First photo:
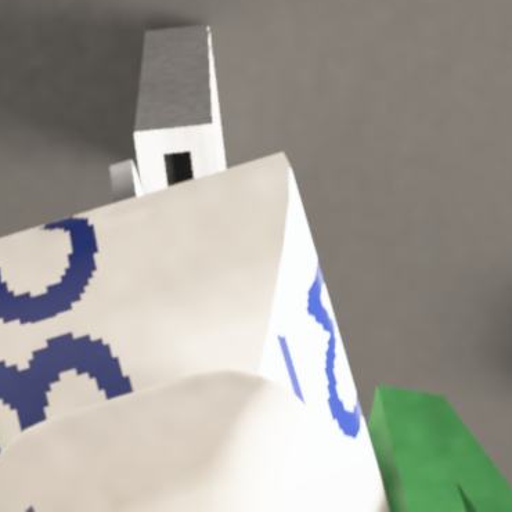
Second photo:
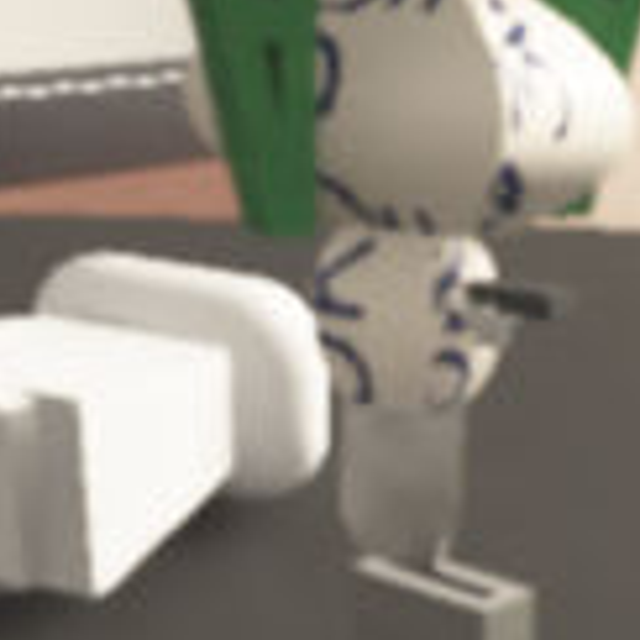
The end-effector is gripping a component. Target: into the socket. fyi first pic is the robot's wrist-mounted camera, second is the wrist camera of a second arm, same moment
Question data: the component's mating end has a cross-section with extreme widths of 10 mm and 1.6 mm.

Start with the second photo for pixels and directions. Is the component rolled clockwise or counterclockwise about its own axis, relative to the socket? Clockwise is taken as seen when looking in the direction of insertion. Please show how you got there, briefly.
Across its leading end, its midline runs from [364, 555] to [432, 570]
Matched to the socket, that would run from [368, 554] to [428, 571]
So it's rolled about 9° counterclockwise
=> counterclockwise
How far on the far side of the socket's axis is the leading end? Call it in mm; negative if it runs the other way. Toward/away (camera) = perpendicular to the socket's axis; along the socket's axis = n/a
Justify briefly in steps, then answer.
The second photo: leading end at [398, 562], socket at [442, 578]
The first photo: leading end at [138, 208], socket at [185, 216]
Let g be the gap along the axis, d the offset away from the second photo's camera, and s the offset to the right in the second photo
s ≈ -3.5 mm
In the second photo it looks 1.2 mm out along the axis: 0.93 g + 0.36 d = 1.2
In the first photo it looks -0.6 mm out along the axis: 0.42 g - 0.69 d + 0.6 s = -0.6
Solving: g = 1.7 mm, d = -1.1 mm
=> -1.1
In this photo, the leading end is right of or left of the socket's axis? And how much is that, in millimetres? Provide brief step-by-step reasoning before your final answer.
Leading end at [398, 562], socket at [442, 578]
Gap along the axis ≈ 1.7 mm
Pushed straight in, it lands at [398, 582]
Its miss has a component of 44.2 px left
Scale that way ≈ 12.58 px/mm
Offset = 44.2 / 12.58 = 3.5 mm
=> left, 3.5 mm
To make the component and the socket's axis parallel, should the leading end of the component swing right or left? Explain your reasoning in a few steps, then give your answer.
Leading end at [398, 562]
30 mm back along its center line: [410, 165]
If it were straight, that would be at [398, 169]
The difference has a component of 12.3 px right
At about 13.86 px/mm, that's 12.3 / 13.86 = 0.9 mm
Its back end leans asin(0.9 / 30) = 2° that way, so its leading end points left
=> right
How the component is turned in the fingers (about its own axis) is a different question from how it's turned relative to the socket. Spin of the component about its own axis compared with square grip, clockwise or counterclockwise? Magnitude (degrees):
counterclockwise, 25 degrees
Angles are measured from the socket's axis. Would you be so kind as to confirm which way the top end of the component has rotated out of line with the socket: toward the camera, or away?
Away
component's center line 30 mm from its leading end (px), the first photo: [169, 418]
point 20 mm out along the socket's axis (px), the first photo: [184, 356]
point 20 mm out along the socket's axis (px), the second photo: [445, 330]
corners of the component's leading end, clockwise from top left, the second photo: [361, 556], [368, 554], [436, 568], [429, 571]
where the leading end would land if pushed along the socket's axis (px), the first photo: [139, 198]
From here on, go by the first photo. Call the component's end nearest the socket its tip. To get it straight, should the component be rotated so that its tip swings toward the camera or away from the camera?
Toward the camera
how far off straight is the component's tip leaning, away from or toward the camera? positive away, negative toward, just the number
+4°
